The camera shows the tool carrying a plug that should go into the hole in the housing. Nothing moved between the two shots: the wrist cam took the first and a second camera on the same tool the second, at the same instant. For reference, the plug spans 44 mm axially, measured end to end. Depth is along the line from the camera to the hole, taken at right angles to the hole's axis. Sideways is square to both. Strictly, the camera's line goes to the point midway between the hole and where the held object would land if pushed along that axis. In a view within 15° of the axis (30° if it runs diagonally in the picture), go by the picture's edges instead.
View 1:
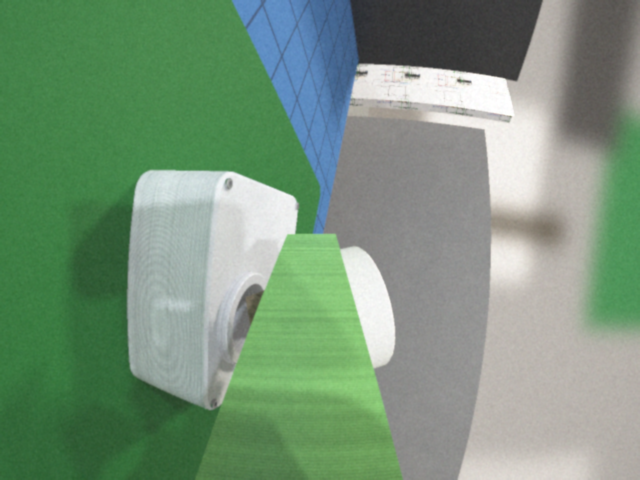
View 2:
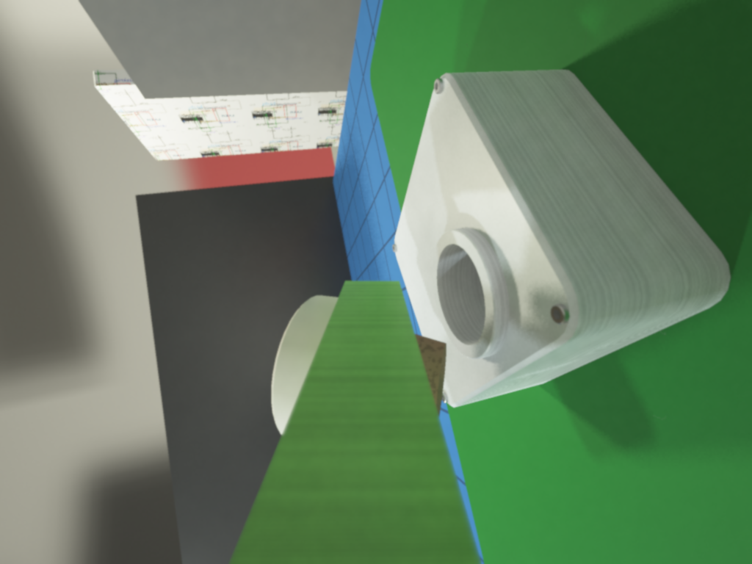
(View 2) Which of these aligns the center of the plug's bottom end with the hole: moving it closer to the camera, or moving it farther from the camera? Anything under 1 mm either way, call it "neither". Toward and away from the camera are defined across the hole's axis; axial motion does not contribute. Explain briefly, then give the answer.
View 2: leading end at x=441, y=387, hole at x=457, y=294
View 1: leading end at x=254, y=333, hole at x=250, y=320
Let g be the gap along the axis, d the offset away from view 2's camera, and s the offset downward in view 2
s ≈ 27.4 mm
In view 2 it looks 10.4 mm out along the axis: 0.91 g + 0.42 d - 0.05 s = 10.4
In view 1 it looks 4.4 mm across the axis (down is positive): -1.0 d + 0.05 s = 4.4
Solving: g = 14.3 mm, d = -3.0 mm
Answer: Farther
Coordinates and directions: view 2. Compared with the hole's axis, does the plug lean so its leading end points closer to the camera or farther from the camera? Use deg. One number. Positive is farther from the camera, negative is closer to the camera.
-25
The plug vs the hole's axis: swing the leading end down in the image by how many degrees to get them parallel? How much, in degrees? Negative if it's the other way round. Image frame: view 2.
-20
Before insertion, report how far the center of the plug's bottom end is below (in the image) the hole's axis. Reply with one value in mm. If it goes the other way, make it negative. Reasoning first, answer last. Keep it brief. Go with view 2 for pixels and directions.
Leading end at x=441, y=387, hole at x=457, y=294
Gap along the axis ≈ 14.4 mm
Pushed straight in, it lands at x=483, y=376
Its miss has a component of 85.3 px down in the image
Scale that way ≈ 3.12 px/mm
Offset = 85.3 / 3.12 = 27.3 mm
Answer: 27.3
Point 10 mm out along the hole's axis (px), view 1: x=270, y=324
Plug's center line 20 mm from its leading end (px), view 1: x=307, y=321
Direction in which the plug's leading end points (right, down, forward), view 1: [-0.96, 0.19, -0.21]
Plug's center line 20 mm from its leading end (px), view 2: x=378, y=376
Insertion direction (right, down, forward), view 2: [0.96, -0.17, 0.23]
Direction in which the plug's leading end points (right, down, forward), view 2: [0.96, 0.10, -0.25]
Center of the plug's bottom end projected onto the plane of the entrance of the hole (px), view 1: x=220, y=324
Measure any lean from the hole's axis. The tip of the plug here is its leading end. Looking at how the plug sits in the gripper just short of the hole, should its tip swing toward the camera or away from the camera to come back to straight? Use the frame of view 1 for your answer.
Its tip should swing 20° away from the camera.
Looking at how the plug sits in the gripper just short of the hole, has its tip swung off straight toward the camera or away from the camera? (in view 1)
Its tip has swung 20° toward the camera.
